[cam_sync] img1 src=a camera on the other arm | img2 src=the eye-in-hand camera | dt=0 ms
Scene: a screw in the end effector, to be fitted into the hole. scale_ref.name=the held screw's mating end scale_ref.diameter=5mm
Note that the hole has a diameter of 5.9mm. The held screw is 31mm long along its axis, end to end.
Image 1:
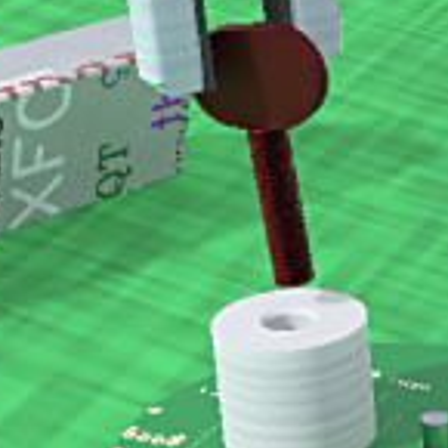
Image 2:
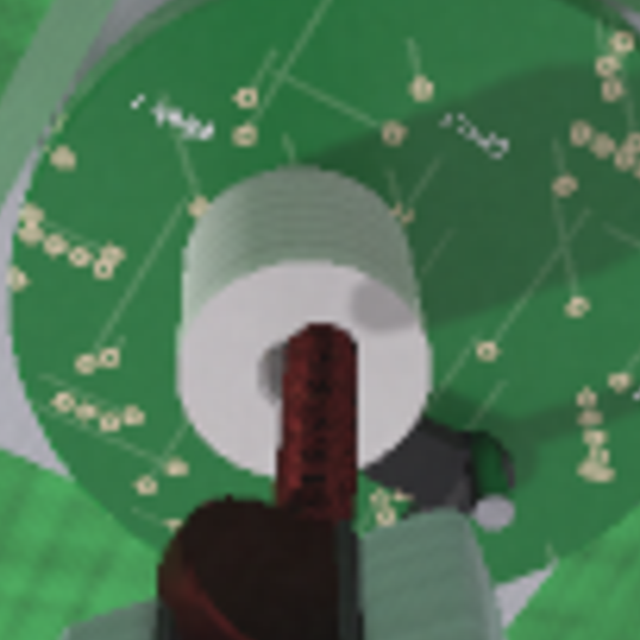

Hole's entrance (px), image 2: (304, 374)
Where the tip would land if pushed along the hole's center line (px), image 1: (297, 305)
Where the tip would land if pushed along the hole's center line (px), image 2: (320, 326)
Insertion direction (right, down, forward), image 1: [0.12, 0.93, 0.35]
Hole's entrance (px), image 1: (288, 319)
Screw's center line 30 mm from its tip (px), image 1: (250, 38)

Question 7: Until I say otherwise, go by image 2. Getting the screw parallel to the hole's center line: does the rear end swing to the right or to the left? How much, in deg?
Right, 5 degrees

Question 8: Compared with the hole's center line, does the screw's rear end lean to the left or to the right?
Left

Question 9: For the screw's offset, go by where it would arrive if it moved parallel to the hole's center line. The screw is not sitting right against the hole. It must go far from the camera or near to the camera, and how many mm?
Far from the camera, by 4 mm.

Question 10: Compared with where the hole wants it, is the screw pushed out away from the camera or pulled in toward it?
Pulled in
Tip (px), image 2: (322, 351)
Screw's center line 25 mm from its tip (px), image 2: (308, 608)
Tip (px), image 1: (295, 280)

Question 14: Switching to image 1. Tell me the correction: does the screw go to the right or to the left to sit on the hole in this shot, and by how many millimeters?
To the left, 1 millimeter

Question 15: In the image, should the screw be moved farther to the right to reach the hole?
No
